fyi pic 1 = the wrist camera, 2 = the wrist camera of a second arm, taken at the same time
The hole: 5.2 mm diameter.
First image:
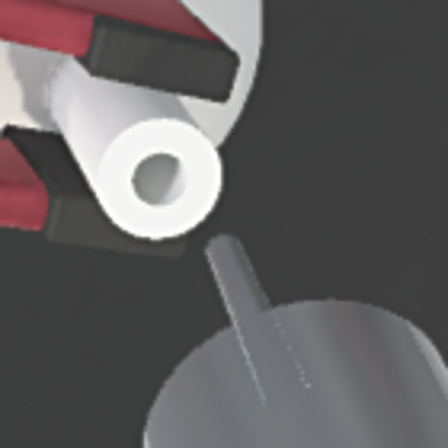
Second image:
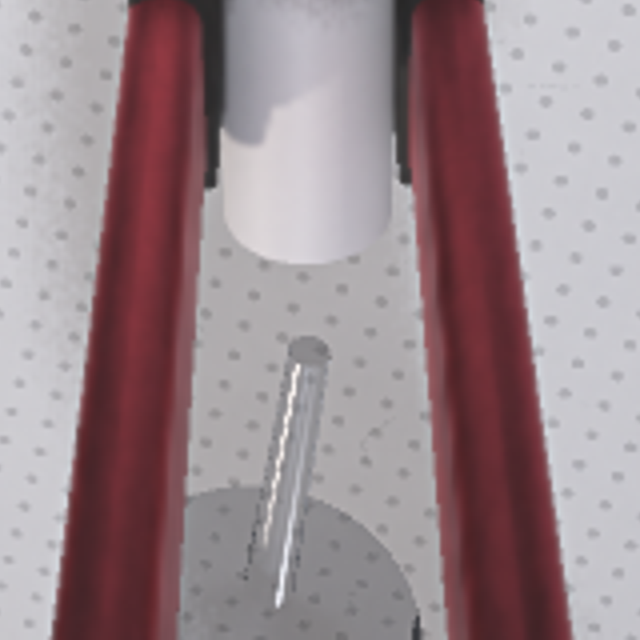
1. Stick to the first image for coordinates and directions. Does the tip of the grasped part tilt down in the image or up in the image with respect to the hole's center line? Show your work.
Tip at (224, 249)
20 mm back along its center line: (287, 399)
If it were straight, that would be at (301, 366)
The difference has a component of 31.1 px down in the image
At about 11.16 px/mm, that's 31.1 / 11.16 = 2.8 mm
Its rear end leans asin(2.8 / 20) = 8° that way, so its tip points up in the image
Final answer: Up
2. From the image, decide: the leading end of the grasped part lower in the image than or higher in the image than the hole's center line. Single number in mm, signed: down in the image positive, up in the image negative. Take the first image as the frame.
0.8
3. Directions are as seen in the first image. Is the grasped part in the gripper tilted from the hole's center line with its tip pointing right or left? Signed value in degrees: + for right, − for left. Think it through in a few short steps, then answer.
Tip at (224, 249)
20 mm back along its center line: (287, 399)
If it were straight, that would be at (301, 366)
The difference has a component of 15.4 px left
At about 12.88 px/mm, that's 15.4 / 12.88 = 1.2 mm
Its rear end leans asin(1.2 / 20) = 3° that way, so its tip points right
Final answer: 3
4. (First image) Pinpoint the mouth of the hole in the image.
(160, 179)
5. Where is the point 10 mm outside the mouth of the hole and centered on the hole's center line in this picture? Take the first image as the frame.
(190, 227)
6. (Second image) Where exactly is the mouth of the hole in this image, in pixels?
(308, 205)
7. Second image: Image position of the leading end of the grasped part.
(309, 351)
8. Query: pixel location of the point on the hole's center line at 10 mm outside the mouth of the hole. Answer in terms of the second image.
(309, 330)
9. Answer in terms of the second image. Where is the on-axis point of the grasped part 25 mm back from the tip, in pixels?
(260, 632)
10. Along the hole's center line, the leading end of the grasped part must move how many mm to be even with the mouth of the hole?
13.5 mm
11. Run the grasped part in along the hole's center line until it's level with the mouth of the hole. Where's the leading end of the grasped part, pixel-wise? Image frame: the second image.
(308, 186)
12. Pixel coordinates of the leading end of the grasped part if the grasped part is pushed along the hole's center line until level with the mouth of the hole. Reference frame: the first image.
(181, 184)
